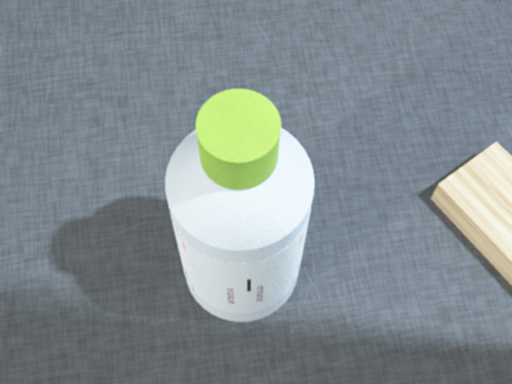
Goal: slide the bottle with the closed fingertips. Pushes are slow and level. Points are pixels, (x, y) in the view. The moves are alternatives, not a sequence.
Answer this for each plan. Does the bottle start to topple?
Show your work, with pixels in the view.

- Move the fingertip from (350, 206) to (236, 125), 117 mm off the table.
Center of mass: (240, 220)
The push is 117 mm up, and the edge of the base is 28 mm past the center of mass.
Tipping takes table friction over about 0.2, and most tables have more.
Answer: Yes

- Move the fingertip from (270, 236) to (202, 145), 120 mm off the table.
Center of mass: (240, 220)
The push is 120 mm up, and the edge of the base is 28 mm past the center of mass.
Tipping takes table friction over about 0.2, and most tables have more.
Answer: Yes
